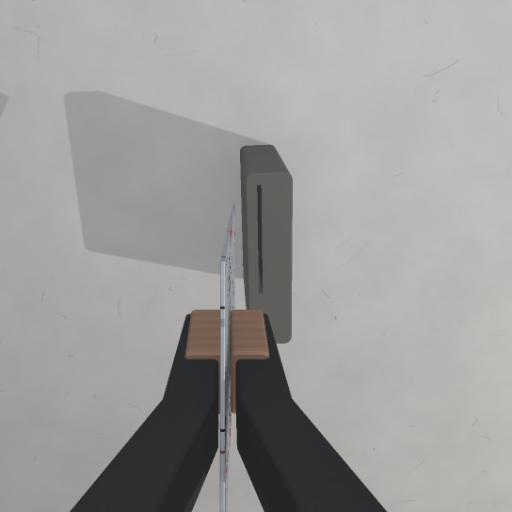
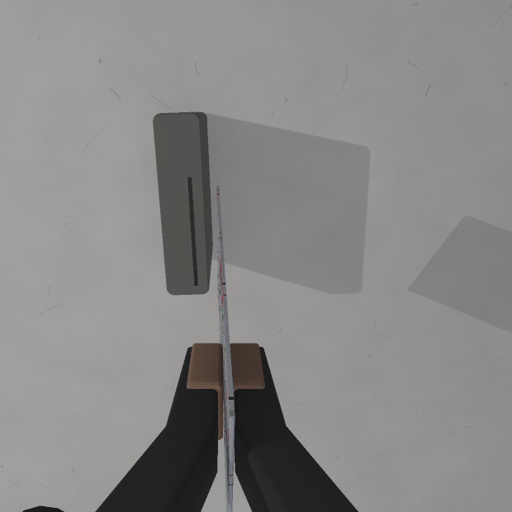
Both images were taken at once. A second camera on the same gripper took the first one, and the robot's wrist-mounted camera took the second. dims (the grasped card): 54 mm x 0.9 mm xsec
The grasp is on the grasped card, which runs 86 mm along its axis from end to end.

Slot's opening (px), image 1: (260, 241)
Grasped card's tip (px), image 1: (233, 269)
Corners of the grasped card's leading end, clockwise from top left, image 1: (232, 207), (235, 207), (234, 331), (232, 331)
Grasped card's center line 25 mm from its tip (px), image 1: (232, 290)
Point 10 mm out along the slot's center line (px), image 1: (262, 252)
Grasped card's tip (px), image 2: (218, 242)
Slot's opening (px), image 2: (193, 233)
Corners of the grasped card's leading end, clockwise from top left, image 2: (216, 188), (219, 188), (219, 287), (217, 287)
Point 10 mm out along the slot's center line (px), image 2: (191, 241)
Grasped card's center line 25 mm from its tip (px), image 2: (220, 283)
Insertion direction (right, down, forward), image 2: [0.00, -0.23, 0.97]
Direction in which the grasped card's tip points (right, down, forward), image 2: [-0.05, -0.48, 0.88]
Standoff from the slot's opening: 18.7 mm
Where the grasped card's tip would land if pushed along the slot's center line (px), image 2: (219, 227)
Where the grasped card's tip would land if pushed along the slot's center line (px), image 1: (233, 247)

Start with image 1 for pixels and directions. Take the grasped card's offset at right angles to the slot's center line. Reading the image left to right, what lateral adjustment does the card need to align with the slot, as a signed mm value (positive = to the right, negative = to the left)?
+12.7 mm

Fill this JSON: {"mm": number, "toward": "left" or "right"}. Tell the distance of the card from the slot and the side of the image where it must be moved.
{"mm": 12.7, "toward": "right"}

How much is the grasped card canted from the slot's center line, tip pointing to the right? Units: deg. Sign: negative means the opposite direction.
1

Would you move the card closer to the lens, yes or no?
Yes

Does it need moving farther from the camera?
No.

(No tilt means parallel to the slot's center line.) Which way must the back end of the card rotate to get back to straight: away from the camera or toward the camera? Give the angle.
Away from the camera, 15°

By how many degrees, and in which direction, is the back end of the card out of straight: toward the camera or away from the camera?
15°, toward the camera

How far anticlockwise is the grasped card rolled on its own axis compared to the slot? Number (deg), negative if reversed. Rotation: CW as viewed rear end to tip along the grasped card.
-2

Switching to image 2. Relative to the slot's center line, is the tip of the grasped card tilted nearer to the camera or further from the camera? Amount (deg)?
Nearer, 14°

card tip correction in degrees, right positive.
5

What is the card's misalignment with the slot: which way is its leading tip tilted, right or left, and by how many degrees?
Left, 5 degrees
